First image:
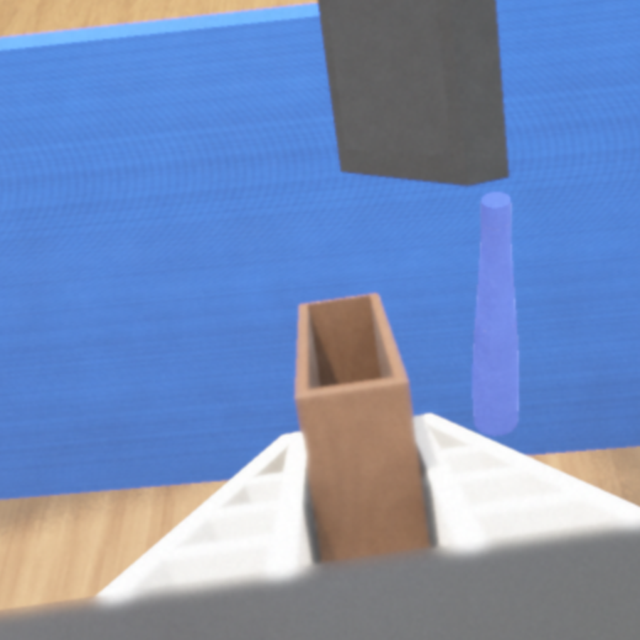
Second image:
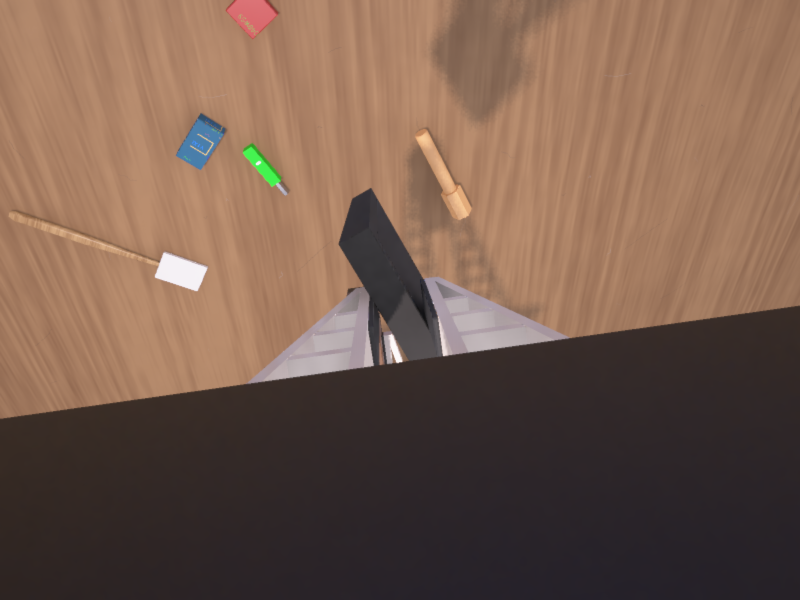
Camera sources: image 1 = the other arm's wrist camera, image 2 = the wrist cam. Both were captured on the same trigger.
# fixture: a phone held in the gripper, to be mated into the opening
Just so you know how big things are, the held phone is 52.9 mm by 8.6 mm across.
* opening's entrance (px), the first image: (343, 334)
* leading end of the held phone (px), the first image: (416, 174)
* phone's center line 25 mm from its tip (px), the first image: (401, 37)
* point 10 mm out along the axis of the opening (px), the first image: (334, 268)
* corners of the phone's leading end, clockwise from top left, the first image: (340, 172), (376, 165), (509, 177), (467, 186)
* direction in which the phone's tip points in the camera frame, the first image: [0.13, 0.91, 0.38]
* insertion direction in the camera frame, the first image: [0.14, 0.93, 0.35]
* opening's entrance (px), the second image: (368, 369)
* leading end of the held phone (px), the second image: (394, 250)
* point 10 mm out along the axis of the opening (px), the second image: (368, 377)
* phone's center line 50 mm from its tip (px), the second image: (399, 280)
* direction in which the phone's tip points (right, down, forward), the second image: [-0.04, -0.28, 0.96]
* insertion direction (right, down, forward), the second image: [-0.03, -0.24, 0.97]
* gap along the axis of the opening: 16.8 mm
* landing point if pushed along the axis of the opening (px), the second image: (393, 244)
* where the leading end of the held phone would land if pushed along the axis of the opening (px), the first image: (425, 260)
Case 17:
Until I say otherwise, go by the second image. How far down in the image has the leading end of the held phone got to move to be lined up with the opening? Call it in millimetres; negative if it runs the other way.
57.3
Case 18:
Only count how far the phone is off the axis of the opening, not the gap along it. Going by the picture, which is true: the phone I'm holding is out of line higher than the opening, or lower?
higher
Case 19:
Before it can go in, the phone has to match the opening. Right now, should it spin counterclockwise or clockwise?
clockwise
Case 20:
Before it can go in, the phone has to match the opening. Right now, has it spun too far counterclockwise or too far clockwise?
counterclockwise
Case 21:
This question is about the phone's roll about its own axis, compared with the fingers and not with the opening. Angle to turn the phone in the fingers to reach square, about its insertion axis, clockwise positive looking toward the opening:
+22°
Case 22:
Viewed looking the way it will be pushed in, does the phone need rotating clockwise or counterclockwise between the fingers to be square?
clockwise
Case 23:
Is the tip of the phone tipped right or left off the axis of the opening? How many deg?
0°
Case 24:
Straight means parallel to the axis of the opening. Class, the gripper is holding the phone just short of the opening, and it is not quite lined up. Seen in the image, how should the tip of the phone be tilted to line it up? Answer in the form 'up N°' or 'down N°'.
down 2°
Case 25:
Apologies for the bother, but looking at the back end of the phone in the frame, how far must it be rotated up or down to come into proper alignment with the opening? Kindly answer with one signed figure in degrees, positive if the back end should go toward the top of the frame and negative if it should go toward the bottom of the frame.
+2°
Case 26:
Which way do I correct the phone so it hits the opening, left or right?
left
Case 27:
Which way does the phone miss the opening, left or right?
right
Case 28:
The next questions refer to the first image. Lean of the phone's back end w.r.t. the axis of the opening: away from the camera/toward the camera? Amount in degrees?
toward, 2°
